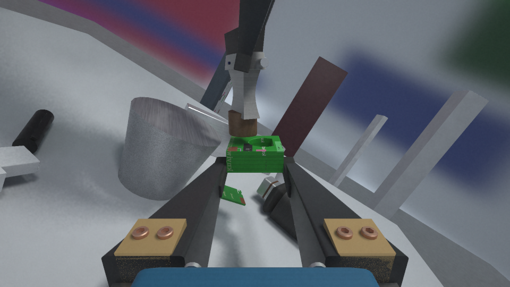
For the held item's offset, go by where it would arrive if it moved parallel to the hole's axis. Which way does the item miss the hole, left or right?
left

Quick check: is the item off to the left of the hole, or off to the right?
It's off to the left.
